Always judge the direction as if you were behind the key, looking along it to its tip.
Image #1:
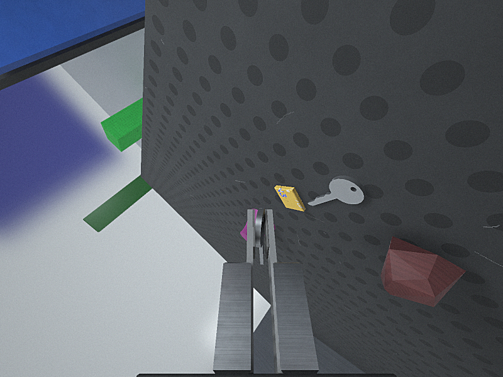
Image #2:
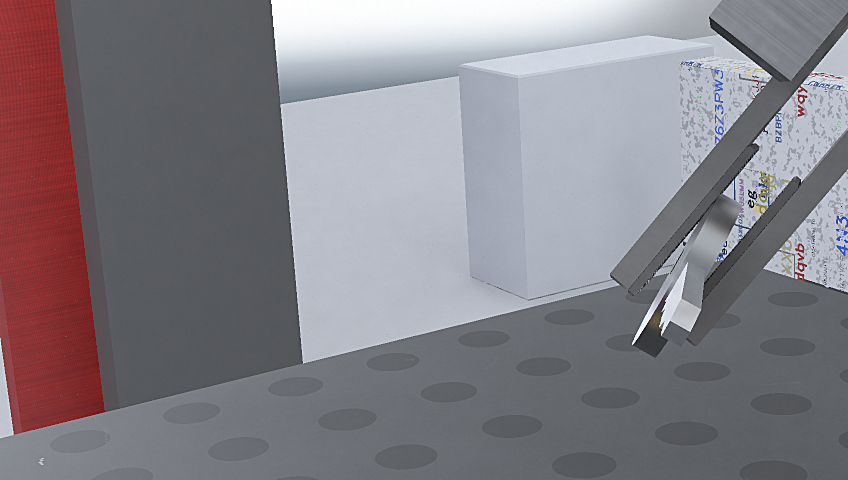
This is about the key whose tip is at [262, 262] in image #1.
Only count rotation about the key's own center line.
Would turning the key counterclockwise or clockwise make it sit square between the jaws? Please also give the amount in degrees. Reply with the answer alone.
Counterclockwise, 10°
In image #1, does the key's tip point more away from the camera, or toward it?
Away
